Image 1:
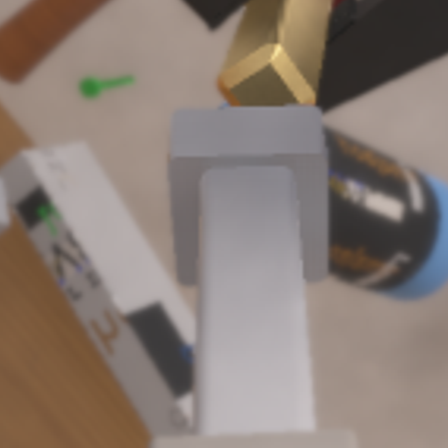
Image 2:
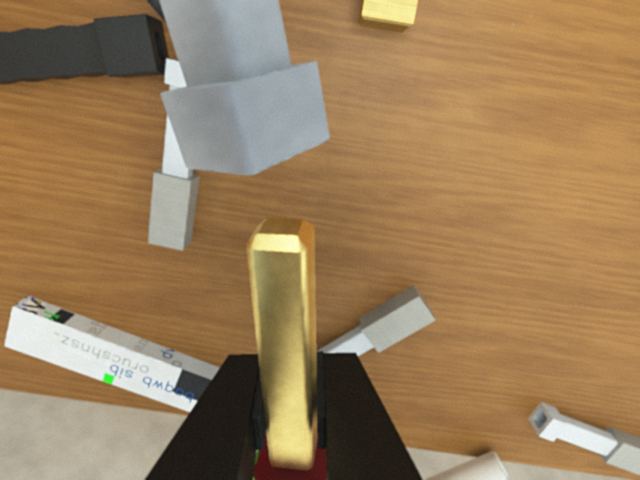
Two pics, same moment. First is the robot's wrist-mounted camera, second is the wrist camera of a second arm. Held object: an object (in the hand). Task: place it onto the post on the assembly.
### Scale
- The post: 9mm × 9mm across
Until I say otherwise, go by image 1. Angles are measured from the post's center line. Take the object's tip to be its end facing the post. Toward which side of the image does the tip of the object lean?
Left

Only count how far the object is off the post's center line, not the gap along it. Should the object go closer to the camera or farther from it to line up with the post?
Closer

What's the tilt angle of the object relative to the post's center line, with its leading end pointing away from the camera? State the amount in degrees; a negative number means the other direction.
-6

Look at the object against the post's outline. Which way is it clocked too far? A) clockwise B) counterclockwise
A
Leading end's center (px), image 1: (249,170)
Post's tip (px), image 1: (264,96)
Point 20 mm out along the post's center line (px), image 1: (246,162)
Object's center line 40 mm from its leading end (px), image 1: (254,414)
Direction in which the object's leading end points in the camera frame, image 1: [-0.09, -0.58, 0.81]
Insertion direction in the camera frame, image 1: [0.02, -0.46, 0.89]
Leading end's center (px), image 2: (258,153)
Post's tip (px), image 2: (281,226)
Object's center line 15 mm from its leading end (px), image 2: (228,39)
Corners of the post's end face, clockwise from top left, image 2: (266,216), (304,218), (297,236), (256,234)
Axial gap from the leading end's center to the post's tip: 9.6 mm
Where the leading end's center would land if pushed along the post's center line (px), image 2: (263,214)
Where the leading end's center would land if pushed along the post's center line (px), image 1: (257,138)

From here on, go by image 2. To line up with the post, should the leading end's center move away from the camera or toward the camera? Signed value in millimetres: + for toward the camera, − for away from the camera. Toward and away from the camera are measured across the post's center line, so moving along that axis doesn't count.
4.5

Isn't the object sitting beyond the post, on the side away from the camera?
Yes
